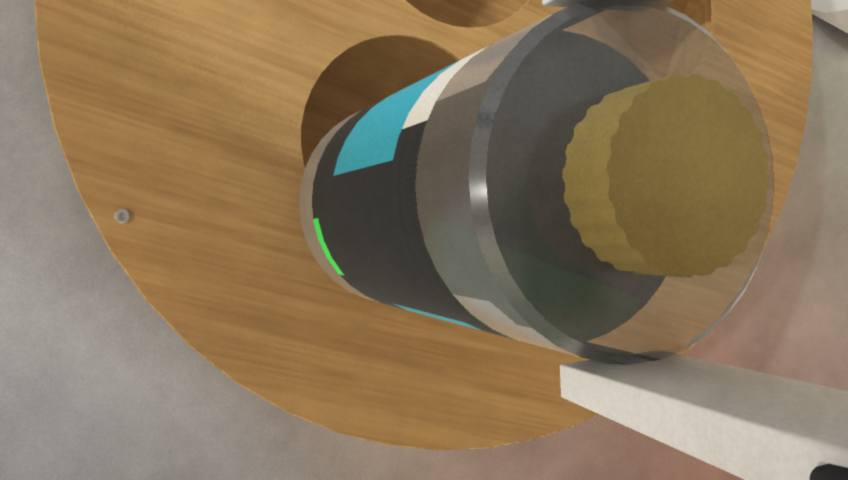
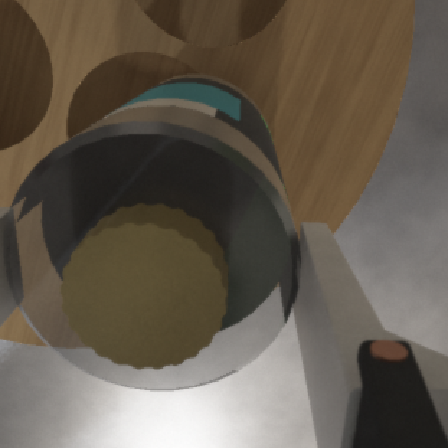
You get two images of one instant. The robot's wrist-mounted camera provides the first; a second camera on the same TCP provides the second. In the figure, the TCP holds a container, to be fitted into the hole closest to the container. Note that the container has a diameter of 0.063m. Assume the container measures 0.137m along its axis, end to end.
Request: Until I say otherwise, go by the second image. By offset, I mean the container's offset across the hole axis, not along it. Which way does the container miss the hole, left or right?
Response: right
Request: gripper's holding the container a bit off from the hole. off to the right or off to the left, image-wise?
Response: to the right
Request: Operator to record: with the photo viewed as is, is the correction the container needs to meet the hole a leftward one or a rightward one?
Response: Leftward
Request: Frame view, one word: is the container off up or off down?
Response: down
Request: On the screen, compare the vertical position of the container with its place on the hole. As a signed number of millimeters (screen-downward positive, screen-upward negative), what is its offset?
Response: +6.1 mm
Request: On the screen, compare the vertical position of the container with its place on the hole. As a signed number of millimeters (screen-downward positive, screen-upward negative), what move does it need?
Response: -6.1 mm
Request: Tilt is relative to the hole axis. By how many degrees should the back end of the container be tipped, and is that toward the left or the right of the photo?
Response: 4°, toward the right.
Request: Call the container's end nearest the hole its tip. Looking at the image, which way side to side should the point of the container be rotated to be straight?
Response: Left
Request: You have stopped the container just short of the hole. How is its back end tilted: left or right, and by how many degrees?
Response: Left, 4°
